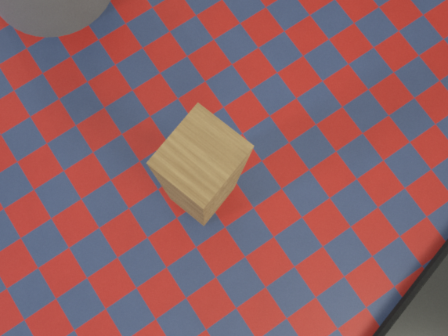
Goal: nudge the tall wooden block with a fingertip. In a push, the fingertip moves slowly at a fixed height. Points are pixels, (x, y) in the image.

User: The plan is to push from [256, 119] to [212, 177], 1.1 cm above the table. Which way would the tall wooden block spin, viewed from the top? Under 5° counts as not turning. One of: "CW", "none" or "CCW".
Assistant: none
